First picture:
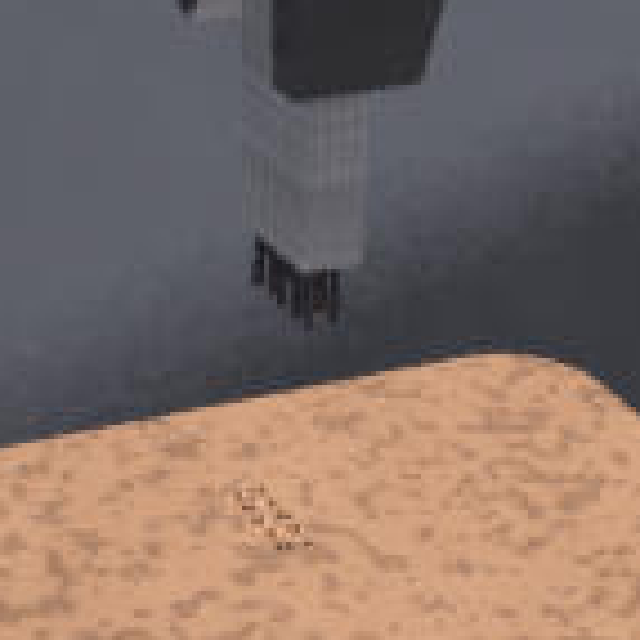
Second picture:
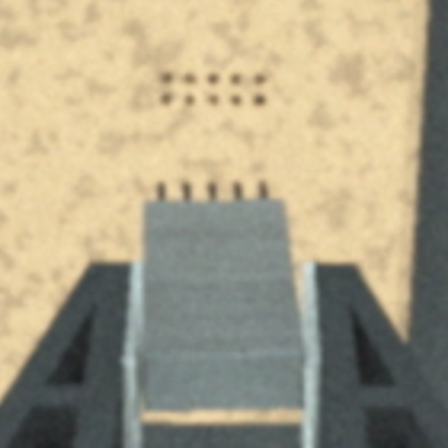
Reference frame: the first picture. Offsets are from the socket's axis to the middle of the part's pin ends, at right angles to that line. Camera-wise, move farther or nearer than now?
Nearer

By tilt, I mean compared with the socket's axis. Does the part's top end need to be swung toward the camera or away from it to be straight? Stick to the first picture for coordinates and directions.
The top end needs to be swung toward the camera.

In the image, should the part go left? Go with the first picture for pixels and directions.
Yes

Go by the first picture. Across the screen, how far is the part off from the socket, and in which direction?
1 mm to the right

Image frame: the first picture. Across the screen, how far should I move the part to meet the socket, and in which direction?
1 mm to the left
